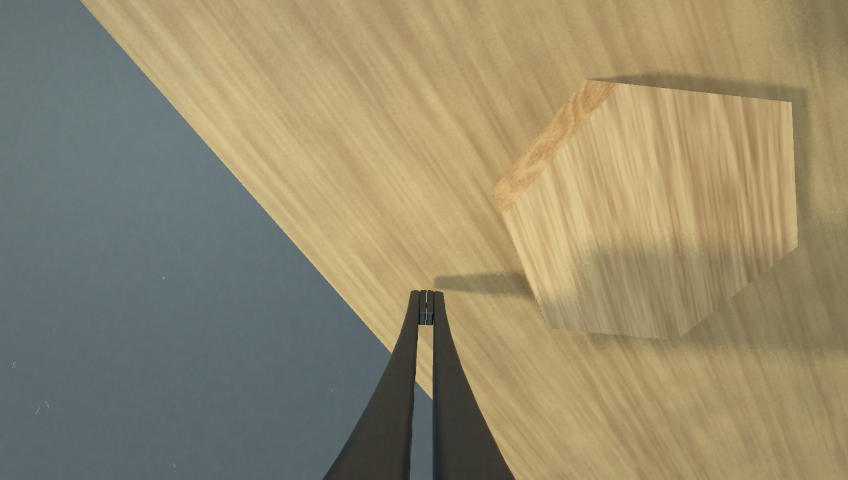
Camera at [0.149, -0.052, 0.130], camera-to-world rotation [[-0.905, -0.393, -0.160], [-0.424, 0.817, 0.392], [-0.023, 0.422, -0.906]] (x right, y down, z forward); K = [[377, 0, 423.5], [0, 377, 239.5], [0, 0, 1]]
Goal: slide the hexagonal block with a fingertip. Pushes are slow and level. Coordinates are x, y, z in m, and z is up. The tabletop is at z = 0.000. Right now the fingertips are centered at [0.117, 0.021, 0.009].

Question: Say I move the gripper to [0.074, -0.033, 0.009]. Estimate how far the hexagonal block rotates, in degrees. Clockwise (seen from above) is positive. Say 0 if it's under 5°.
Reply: 0

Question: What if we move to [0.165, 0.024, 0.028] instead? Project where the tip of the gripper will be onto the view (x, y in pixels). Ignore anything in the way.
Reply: [283, 277]
